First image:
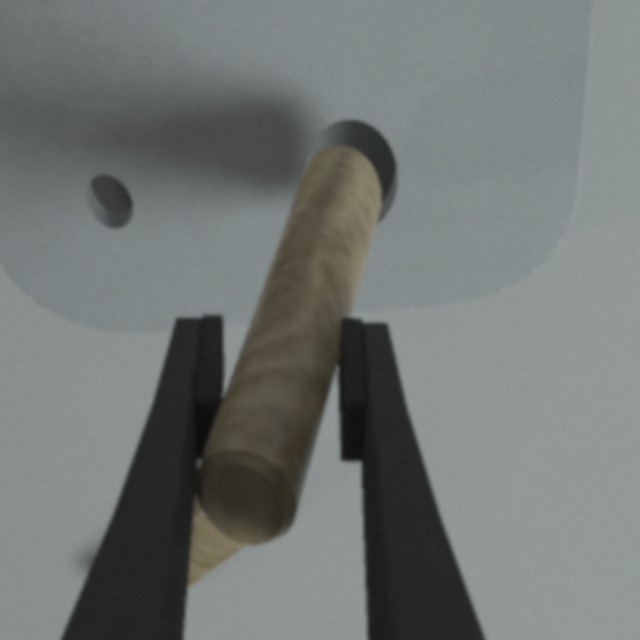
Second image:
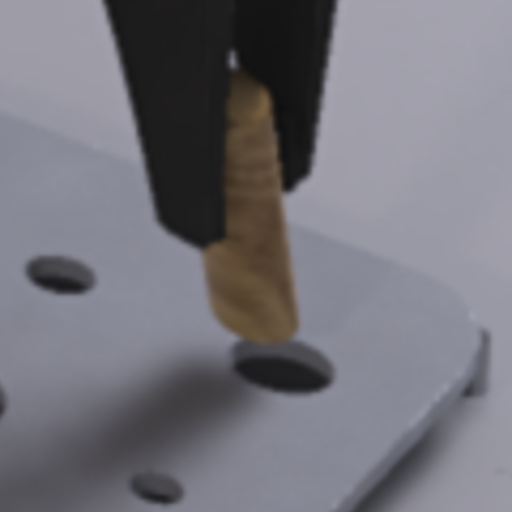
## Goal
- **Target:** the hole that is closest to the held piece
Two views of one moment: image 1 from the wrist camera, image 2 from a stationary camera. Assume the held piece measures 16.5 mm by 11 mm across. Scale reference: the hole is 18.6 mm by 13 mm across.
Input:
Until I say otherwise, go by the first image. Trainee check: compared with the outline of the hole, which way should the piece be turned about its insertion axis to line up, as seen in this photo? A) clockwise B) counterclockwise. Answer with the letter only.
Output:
B
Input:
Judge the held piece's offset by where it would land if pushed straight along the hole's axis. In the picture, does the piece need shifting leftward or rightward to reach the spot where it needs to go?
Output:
It needs shifting rightward.
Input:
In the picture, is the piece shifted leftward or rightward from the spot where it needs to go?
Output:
It's shifted leftward.
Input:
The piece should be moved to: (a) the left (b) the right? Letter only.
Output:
b
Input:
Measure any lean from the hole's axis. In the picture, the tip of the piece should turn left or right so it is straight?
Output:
left
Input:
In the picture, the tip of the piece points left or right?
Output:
right
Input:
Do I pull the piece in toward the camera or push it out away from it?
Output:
Push it out away from the camera, 3.8 mm.
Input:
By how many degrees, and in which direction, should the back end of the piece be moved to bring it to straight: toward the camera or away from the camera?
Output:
4°, toward the camera
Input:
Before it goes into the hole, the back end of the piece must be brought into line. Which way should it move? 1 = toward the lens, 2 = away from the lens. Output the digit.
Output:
1
